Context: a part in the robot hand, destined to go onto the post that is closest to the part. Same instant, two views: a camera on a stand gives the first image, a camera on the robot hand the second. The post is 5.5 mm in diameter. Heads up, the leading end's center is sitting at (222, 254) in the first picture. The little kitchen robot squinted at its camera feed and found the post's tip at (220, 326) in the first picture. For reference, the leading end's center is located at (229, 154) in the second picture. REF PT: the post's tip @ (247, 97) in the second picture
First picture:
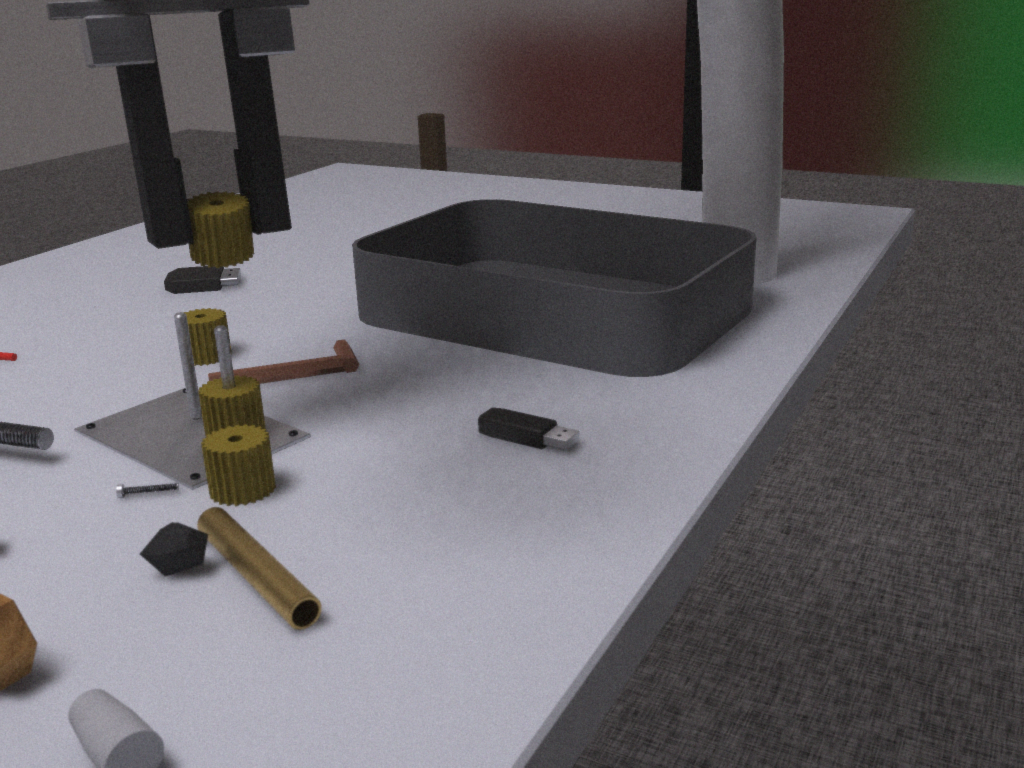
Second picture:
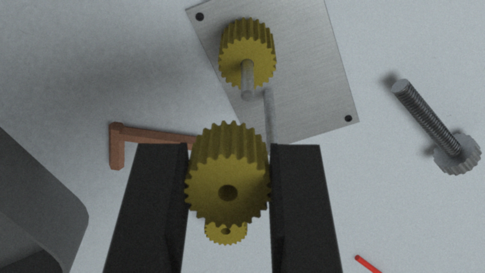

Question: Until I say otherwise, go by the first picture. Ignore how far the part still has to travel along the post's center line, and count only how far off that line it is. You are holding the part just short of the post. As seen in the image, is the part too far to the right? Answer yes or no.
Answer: Yes

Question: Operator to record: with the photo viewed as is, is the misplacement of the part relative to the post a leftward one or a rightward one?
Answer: Rightward
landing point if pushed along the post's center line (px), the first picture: (231, 320)
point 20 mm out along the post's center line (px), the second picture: (247, 125)
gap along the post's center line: 30.4 mm
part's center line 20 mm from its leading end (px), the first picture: (217, 211)
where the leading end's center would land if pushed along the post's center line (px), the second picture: (231, 108)
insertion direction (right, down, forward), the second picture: [0.00, -0.59, 0.81]
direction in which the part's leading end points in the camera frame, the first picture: [-0.04, 0.85, 0.52]

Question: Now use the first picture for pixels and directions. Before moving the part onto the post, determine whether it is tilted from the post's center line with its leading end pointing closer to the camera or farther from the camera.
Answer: farther

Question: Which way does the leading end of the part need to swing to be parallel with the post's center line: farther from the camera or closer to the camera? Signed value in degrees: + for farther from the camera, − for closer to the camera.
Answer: -10
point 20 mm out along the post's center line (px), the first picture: (213, 283)

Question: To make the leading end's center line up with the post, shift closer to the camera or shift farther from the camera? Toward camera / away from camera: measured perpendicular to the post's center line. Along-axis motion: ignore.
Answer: closer

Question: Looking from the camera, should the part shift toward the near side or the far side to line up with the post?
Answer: Near side
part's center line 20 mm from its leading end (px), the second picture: (228, 185)
